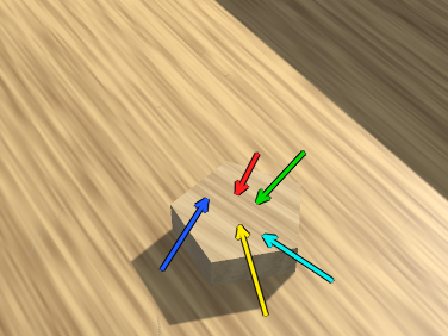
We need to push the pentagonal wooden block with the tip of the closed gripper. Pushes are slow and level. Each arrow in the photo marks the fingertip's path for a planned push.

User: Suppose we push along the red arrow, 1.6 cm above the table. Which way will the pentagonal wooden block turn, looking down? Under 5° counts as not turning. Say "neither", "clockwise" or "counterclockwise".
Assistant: counterclockwise
